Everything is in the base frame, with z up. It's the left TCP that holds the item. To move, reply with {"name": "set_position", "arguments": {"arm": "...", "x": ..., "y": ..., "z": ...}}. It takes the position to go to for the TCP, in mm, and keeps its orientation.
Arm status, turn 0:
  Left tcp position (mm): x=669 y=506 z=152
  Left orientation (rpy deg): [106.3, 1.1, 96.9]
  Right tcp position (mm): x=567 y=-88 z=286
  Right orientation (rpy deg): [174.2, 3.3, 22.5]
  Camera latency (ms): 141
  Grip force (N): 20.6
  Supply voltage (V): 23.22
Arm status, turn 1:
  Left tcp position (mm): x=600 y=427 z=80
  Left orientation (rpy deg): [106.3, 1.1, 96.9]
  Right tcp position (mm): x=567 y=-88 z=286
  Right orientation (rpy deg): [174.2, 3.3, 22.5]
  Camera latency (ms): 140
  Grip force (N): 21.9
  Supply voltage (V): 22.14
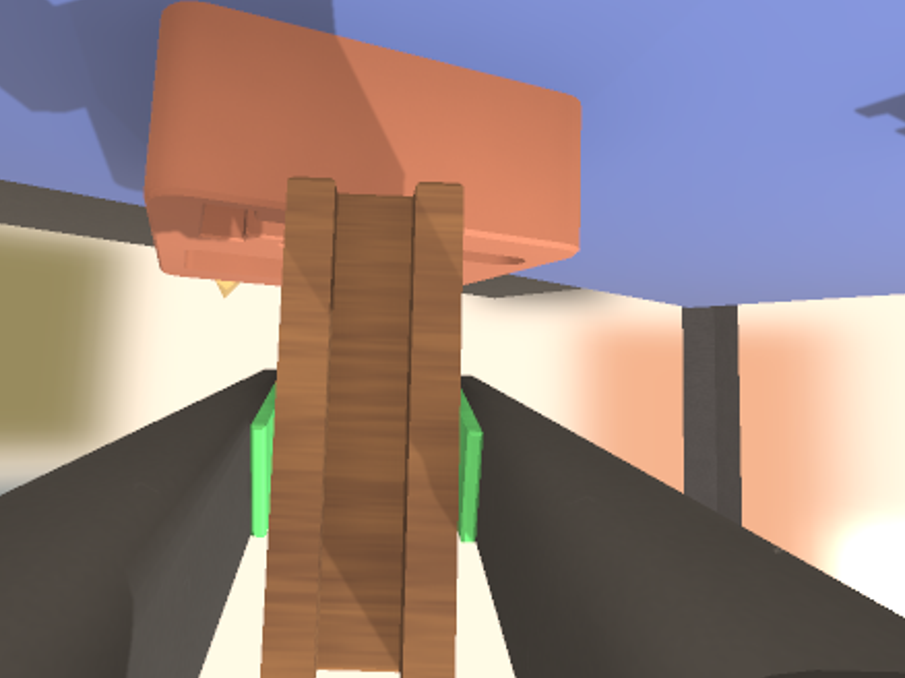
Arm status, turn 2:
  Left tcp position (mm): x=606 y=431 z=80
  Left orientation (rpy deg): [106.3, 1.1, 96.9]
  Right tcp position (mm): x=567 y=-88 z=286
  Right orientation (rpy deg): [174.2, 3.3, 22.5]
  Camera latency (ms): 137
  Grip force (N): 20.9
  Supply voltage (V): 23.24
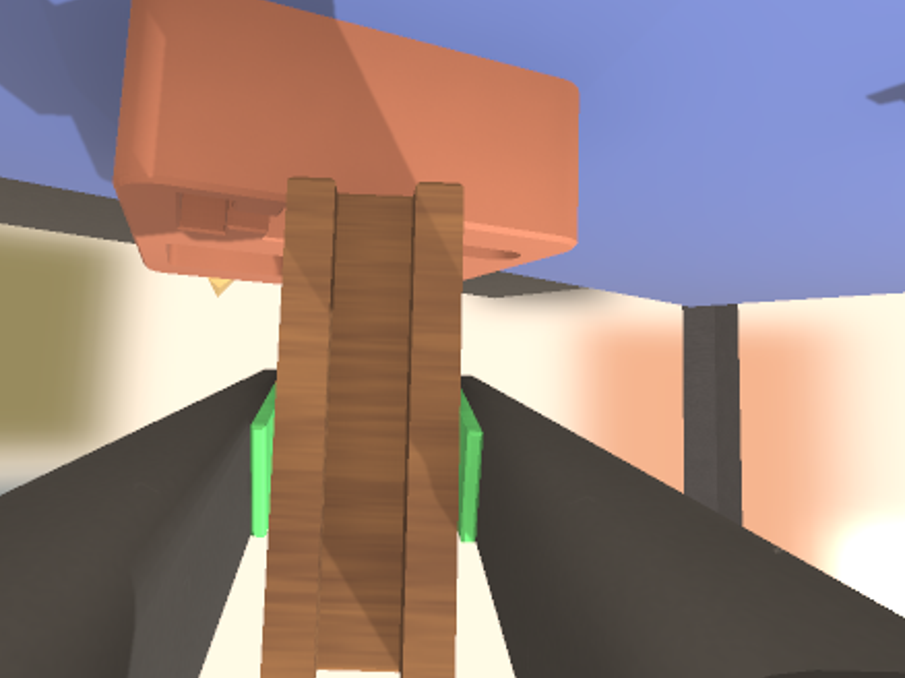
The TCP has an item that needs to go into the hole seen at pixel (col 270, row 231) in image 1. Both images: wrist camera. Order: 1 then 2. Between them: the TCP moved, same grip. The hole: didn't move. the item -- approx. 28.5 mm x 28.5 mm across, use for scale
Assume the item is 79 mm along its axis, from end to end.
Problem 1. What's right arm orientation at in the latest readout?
[174.2, 3.3, 22.5]
